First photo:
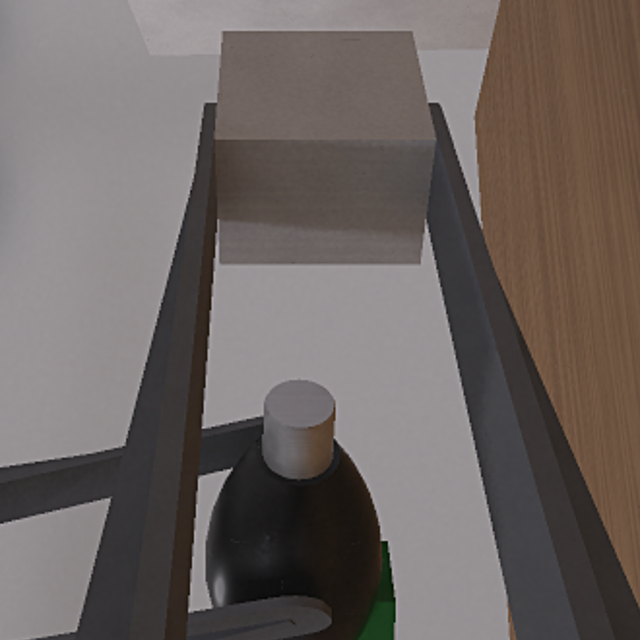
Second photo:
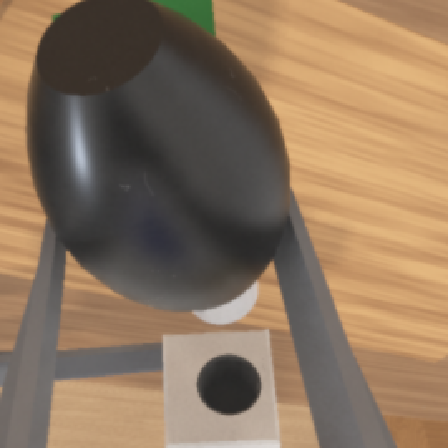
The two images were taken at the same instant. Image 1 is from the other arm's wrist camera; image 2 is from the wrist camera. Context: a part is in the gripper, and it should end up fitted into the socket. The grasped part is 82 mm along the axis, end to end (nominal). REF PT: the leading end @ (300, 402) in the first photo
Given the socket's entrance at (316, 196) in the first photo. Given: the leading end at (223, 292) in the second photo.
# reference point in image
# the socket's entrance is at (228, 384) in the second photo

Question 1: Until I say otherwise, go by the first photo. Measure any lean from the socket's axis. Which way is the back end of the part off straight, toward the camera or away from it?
Toward the camera, by 10.6°.

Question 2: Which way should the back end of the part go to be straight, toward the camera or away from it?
Away from the camera, by 10.6°.
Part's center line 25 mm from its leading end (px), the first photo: (296, 486)
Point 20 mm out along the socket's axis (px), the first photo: (313, 273)
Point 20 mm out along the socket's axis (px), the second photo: (227, 355)
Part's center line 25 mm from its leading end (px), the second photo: (196, 237)
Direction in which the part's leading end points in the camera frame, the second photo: [0.30, 0.51, 0.81]
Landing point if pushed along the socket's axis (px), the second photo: (229, 391)
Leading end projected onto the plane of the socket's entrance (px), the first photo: (305, 196)
